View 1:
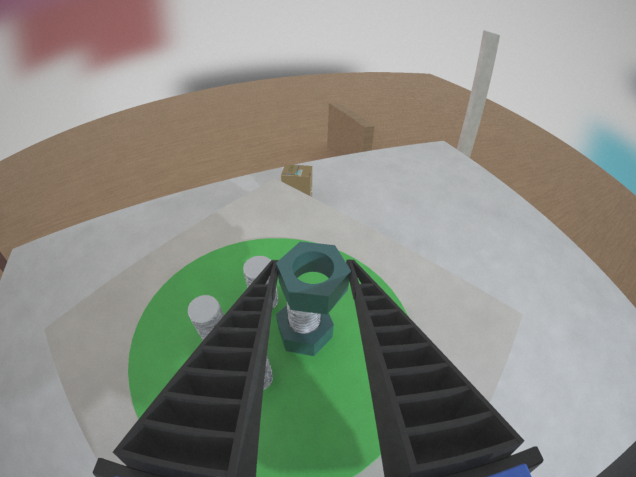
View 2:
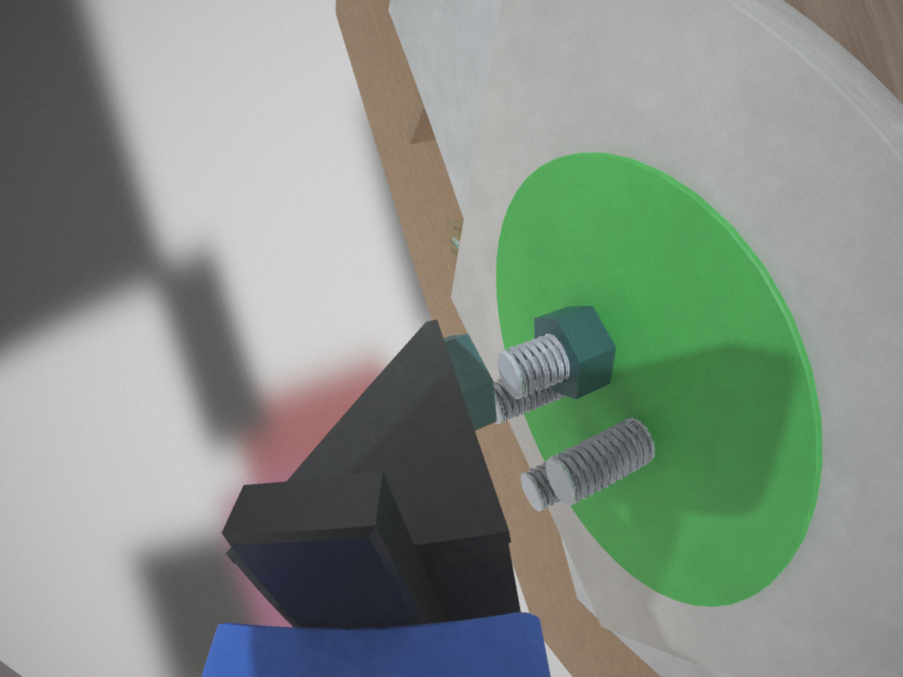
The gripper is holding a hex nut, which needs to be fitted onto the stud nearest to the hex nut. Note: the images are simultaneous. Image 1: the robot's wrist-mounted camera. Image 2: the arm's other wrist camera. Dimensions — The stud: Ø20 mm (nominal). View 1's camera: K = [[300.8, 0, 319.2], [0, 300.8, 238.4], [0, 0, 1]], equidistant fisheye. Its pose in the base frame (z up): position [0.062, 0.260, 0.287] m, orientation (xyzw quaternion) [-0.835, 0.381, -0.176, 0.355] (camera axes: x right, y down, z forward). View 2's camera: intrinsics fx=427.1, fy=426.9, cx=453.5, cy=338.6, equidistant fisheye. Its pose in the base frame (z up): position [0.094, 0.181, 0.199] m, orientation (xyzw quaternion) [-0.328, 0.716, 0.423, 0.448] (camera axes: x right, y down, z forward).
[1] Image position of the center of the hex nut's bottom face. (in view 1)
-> (313, 287)
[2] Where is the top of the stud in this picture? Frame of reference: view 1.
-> (303, 300)
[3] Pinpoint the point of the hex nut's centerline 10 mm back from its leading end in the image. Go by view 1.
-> (313, 275)
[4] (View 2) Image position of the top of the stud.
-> (508, 375)
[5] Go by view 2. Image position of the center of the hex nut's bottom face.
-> (474, 376)
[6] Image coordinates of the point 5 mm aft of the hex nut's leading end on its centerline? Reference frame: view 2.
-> (461, 381)
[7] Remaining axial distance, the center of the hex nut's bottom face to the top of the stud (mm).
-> 13.2 mm
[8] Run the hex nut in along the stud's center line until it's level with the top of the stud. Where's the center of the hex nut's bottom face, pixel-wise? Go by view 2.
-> (506, 364)
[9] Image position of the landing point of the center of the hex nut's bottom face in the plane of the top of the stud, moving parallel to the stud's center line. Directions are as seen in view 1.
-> (312, 301)
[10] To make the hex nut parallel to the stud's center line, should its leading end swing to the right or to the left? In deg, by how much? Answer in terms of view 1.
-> 0 deg
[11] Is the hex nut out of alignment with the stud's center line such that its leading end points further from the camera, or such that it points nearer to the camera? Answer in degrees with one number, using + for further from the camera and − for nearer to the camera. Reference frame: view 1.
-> 2
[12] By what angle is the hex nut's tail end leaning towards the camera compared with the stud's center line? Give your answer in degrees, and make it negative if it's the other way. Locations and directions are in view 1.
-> 2
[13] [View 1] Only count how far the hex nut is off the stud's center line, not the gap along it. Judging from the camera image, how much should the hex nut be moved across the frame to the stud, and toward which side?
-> 5.1 mm toward the left
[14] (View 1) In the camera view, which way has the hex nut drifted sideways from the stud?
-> To the right
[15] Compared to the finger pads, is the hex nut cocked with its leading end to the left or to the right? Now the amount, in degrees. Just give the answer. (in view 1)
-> 0 deg
